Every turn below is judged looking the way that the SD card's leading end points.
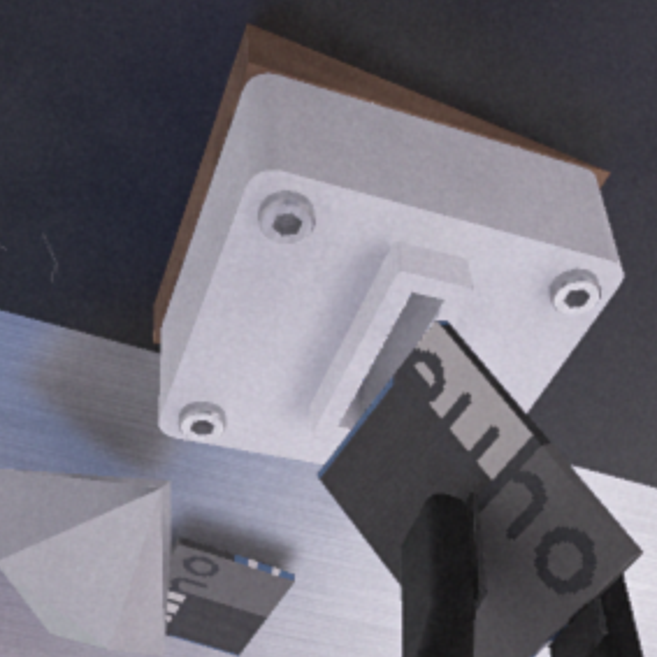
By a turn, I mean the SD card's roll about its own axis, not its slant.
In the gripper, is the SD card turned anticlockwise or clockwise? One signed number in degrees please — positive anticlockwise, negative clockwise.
-15
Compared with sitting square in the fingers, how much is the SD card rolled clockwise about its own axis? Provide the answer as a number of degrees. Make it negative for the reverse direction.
15
